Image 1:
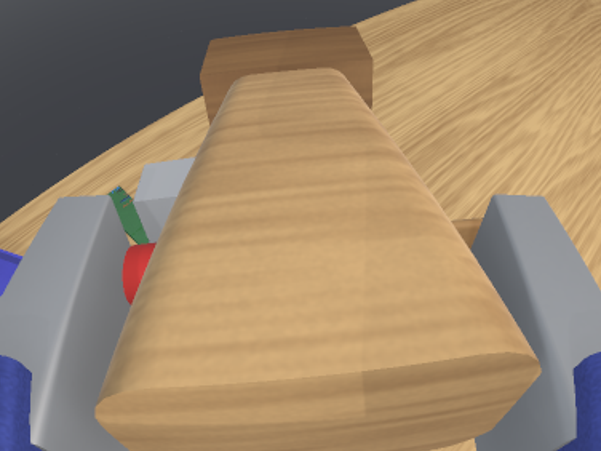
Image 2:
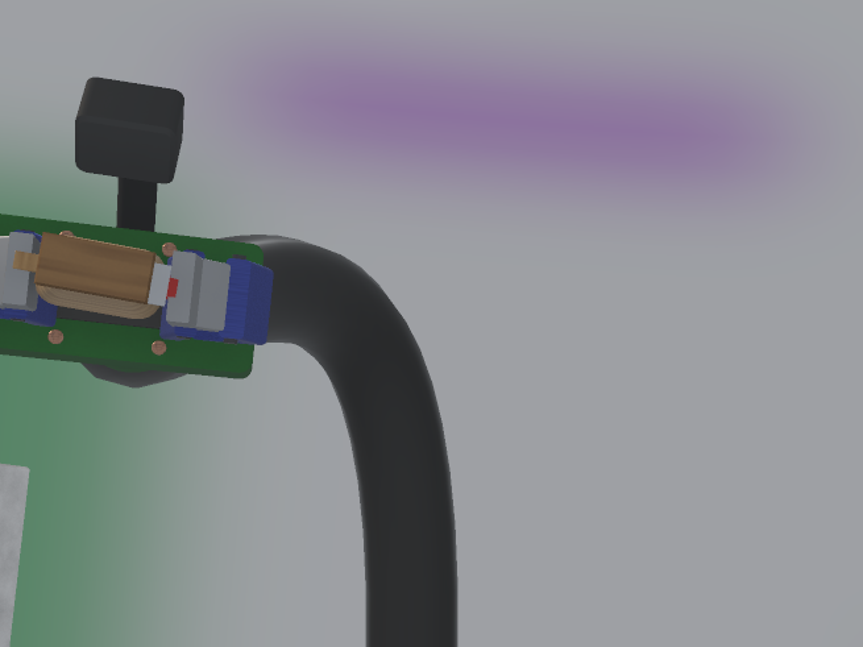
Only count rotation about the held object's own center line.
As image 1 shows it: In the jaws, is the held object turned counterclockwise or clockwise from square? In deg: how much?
counterclockwise, 4°
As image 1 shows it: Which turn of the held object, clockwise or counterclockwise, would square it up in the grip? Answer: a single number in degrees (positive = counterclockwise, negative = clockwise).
-4
